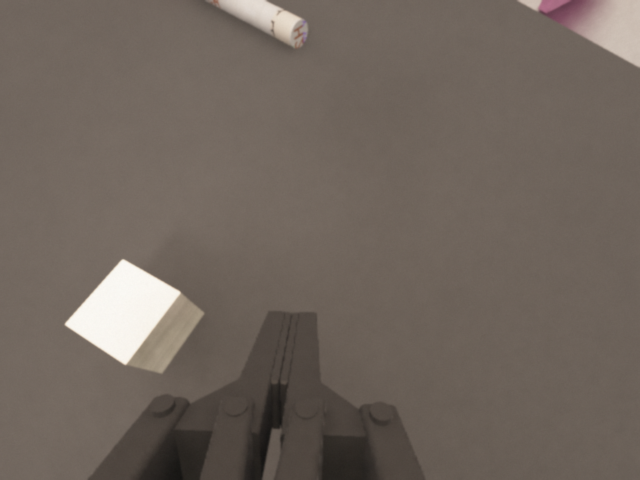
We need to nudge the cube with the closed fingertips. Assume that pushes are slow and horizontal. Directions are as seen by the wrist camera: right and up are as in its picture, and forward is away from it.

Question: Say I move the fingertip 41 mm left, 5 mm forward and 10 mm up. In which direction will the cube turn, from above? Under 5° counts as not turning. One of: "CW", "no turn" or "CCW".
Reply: CCW
